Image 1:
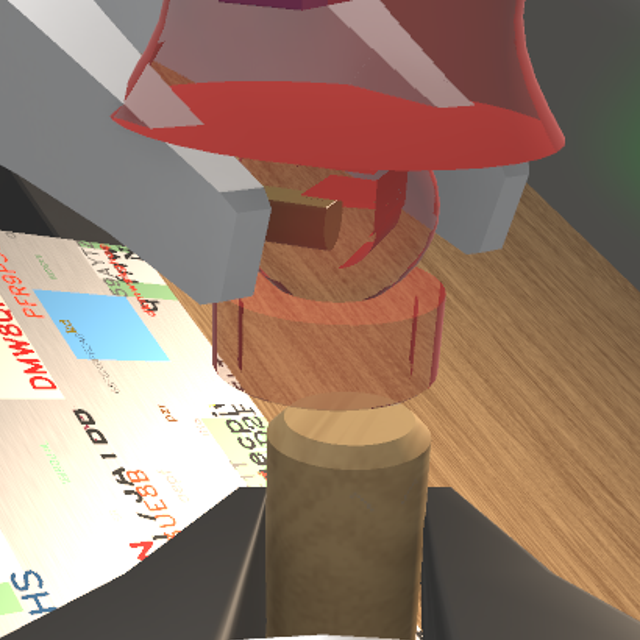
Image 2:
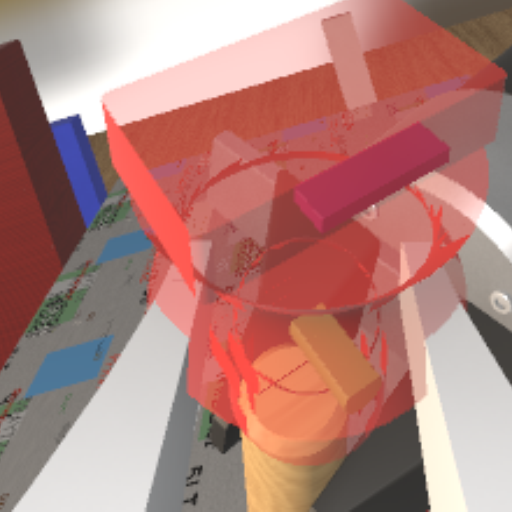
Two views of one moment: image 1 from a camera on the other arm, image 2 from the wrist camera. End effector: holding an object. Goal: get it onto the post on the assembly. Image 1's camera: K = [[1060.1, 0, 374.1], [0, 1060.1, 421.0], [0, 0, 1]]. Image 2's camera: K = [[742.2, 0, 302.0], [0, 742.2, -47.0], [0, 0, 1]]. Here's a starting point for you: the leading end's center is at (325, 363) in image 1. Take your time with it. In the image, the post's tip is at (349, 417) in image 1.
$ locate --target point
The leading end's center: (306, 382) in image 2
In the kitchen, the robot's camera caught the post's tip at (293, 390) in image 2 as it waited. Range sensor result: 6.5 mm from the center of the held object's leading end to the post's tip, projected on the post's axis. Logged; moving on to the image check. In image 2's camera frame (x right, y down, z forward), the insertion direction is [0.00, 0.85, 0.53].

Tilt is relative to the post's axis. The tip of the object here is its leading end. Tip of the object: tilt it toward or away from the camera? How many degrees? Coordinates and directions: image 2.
Away, 2°
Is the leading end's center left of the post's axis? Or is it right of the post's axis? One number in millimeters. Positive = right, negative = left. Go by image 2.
2.2
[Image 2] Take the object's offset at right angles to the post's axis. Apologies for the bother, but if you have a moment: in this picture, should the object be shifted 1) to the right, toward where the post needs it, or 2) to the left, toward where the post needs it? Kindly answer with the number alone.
2
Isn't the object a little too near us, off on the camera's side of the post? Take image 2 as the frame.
Yes
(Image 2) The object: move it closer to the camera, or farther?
Farther
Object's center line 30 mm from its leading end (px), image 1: (340, 92)
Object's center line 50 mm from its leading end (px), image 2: (307, 162)
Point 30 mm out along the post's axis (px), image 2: (292, 283)
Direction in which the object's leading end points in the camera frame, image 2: [0.00, 0.87, 0.50]
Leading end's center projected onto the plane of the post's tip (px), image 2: (306, 402)
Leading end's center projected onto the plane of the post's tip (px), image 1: (323, 415)
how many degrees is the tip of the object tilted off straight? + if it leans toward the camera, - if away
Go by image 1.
-2°
